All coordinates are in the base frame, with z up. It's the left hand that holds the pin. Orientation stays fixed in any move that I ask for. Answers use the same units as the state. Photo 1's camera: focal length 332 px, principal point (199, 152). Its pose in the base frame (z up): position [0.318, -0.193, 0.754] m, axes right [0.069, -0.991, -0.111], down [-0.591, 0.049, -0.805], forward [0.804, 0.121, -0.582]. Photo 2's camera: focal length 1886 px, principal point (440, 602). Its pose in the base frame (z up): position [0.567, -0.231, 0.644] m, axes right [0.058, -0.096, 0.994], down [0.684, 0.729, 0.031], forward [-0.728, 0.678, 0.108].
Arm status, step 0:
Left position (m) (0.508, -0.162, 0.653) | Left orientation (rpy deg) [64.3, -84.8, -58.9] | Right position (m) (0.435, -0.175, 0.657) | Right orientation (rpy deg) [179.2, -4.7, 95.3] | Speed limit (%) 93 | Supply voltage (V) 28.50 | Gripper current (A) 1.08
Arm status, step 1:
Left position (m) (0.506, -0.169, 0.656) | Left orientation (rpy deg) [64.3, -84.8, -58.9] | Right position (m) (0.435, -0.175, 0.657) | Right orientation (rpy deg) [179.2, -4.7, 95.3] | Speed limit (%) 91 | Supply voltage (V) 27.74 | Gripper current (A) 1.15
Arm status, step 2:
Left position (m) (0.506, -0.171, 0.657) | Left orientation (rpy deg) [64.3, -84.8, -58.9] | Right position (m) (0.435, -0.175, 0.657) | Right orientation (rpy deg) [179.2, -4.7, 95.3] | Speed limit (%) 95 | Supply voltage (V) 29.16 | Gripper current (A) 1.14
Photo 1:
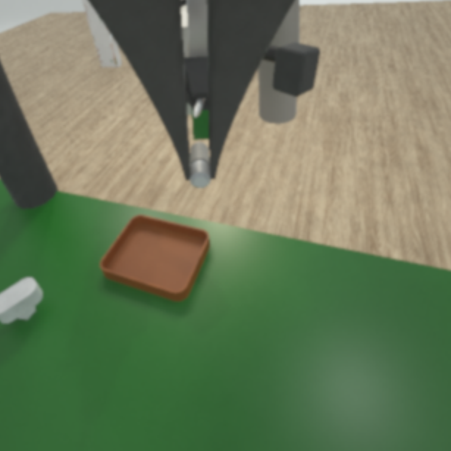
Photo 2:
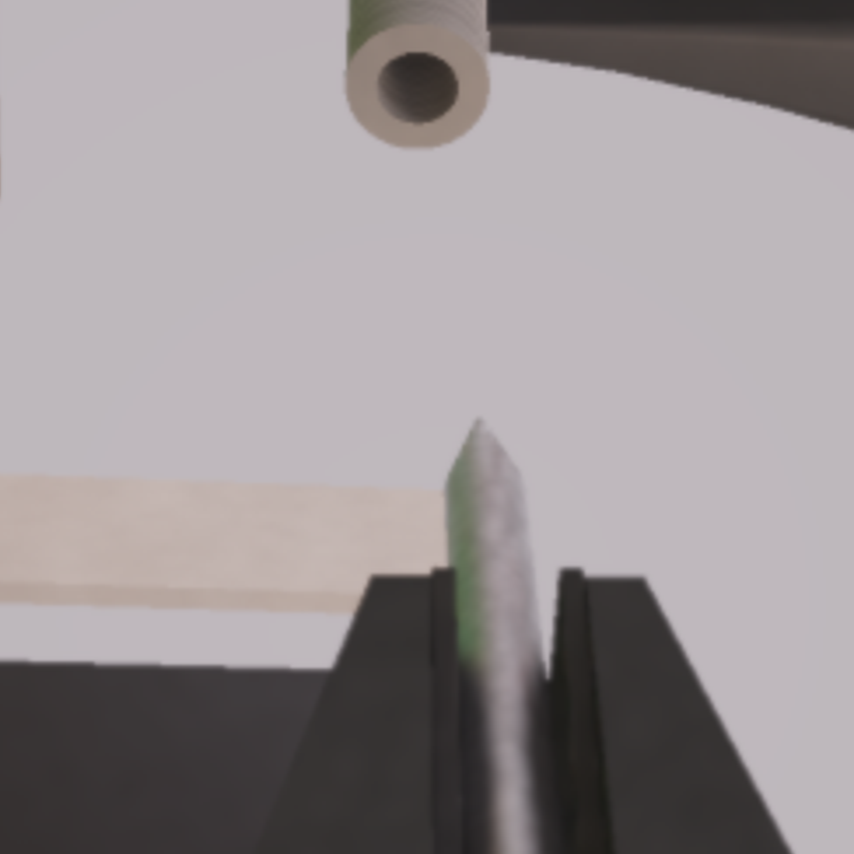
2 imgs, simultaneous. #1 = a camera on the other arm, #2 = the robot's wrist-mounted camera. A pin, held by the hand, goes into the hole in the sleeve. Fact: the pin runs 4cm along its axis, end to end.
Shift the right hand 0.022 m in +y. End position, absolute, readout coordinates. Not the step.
(0.435, -0.153, 0.657)

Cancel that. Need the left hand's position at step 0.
(0.508, -0.162, 0.653)

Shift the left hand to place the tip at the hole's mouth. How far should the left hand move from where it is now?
(-0.029, -0.004, -0.002)
